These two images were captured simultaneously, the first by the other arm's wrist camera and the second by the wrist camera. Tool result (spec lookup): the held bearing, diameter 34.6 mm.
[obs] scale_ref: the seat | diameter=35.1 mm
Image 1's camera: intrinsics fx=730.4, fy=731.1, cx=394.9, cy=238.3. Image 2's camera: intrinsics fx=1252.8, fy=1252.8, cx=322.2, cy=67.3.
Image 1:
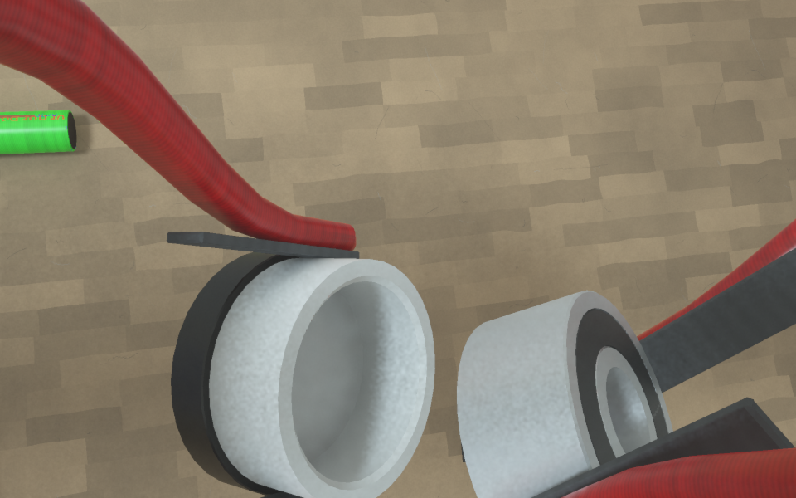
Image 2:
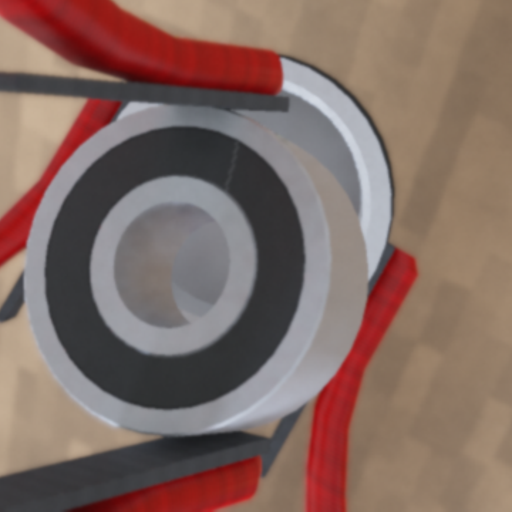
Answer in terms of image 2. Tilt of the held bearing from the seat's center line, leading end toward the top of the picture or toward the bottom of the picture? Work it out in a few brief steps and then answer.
Leading end at (223, 276)
10 mm back along its center line: (190, 268)
If it were straight, that would be at (215, 286)
The difference has a component of 17.6 px toward the top of the picture
At about 9.34 px/mm, that's 17.6 / 9.34 = 1.9 mm
Its rear end leans asin(1.9 / 10) = 11° that way, so its leading end points toward the bottom of the picture
So: Down
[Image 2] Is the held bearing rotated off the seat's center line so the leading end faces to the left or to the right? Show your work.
Leading end at (223, 276)
10 mm back along its center line: (190, 268)
If it were straight, that would be at (215, 286)
The difference has a component of 25.8 px to the left
At about 9.26 px/mm, that's 25.8 / 9.26 = 2.8 mm
Its rear end leans asin(2.8 / 10) = 16° that way, so its leading end points to the right
So: Right
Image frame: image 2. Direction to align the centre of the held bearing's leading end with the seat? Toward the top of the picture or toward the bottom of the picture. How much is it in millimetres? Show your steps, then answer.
Leading end at (223, 276), seat at (240, 202)
Gap along the axis ≈ 34.0 mm
Pushed straight in, it lands at (243, 249)
Its miss has a component of 47.4 px toward the bottom of the picture
Scale that way ≈ 7.04 px/mm
Offset = 47.4 / 7.04 = 6.7 mm
So: Up, 6.7 mm
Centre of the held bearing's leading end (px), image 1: (525, 438)
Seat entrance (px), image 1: (366, 380)
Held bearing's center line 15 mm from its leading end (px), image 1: (626, 417)
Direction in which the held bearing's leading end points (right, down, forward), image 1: [-0.78, 0.33, 0.53]
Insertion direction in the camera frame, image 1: [-0.80, 0.00, 0.60]
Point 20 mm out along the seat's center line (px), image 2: (229, 210)
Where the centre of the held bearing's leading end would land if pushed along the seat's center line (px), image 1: (344, 405)
